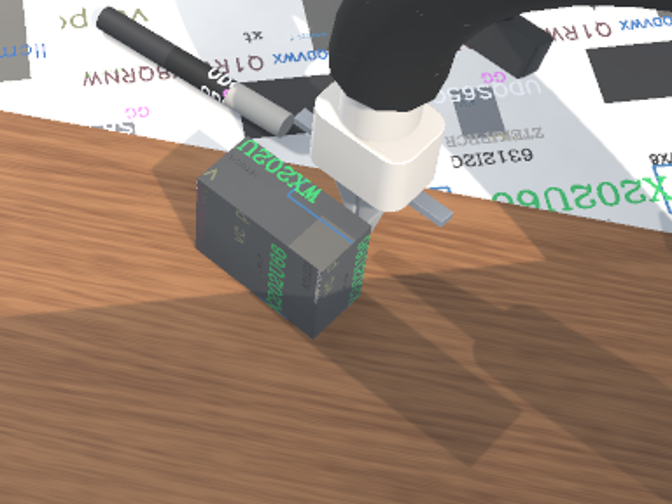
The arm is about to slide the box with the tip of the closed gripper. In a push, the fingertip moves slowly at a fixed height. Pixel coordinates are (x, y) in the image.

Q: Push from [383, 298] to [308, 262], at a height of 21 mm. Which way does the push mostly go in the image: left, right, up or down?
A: left

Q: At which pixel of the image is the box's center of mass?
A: [280, 237]

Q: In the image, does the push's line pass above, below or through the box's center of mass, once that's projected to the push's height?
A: Through it

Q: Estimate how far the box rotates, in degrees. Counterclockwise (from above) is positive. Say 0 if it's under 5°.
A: 0
